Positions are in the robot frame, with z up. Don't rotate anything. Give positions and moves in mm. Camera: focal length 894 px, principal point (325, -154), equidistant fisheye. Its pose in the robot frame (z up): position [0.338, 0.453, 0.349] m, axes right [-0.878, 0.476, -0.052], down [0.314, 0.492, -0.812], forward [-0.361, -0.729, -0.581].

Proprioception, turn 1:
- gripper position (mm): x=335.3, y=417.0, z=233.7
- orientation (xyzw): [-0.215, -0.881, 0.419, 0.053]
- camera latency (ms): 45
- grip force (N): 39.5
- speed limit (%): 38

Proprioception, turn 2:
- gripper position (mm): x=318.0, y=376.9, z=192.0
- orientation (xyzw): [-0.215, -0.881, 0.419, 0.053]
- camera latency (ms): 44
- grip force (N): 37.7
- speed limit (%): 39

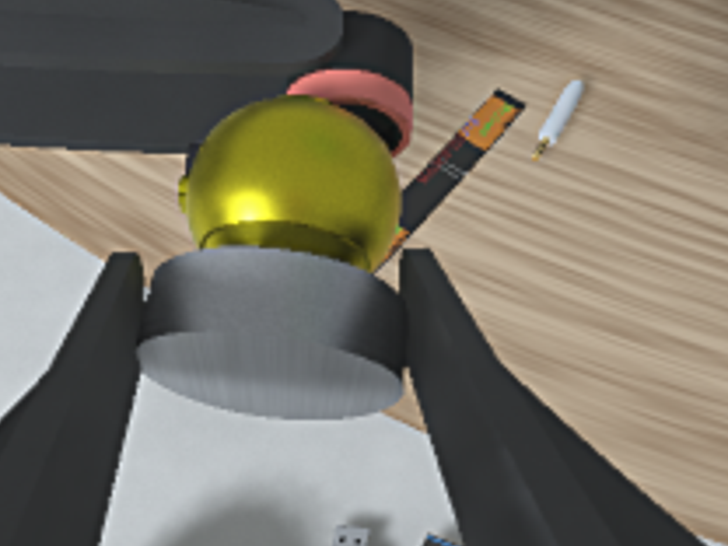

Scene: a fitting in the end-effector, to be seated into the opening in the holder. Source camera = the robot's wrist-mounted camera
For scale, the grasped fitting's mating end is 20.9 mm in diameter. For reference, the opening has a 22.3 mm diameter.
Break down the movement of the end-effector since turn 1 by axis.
x=-17.3, y=-40.1, z=-41.7
